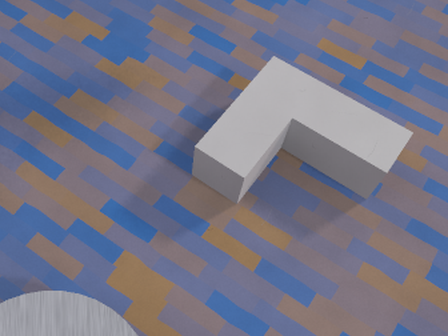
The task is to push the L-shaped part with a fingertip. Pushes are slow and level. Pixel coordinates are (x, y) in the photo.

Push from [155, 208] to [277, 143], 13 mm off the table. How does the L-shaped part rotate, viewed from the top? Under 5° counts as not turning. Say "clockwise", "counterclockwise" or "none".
none
